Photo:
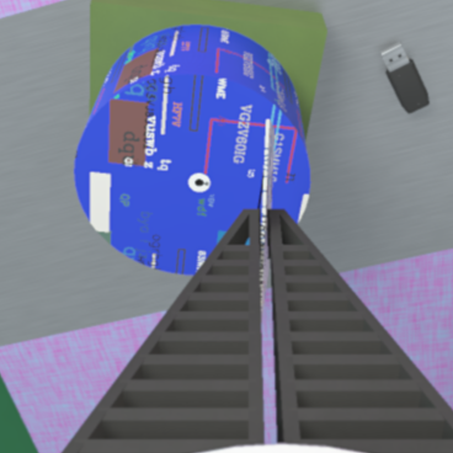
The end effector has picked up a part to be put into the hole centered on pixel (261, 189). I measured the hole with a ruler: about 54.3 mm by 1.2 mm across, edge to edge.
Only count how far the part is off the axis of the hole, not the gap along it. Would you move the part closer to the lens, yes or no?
No
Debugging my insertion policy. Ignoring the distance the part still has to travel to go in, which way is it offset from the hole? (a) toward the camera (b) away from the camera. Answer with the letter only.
a
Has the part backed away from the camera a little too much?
No
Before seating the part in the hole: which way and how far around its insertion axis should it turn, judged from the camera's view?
clockwise 6°
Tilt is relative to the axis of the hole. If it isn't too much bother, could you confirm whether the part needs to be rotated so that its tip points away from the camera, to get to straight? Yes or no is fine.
No
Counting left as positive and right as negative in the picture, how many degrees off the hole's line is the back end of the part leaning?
2°
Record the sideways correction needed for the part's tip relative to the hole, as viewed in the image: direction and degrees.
Left, 2°
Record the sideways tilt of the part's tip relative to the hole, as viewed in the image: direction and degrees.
Right, 2°
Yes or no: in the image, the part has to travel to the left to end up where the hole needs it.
Yes
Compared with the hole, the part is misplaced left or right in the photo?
Right
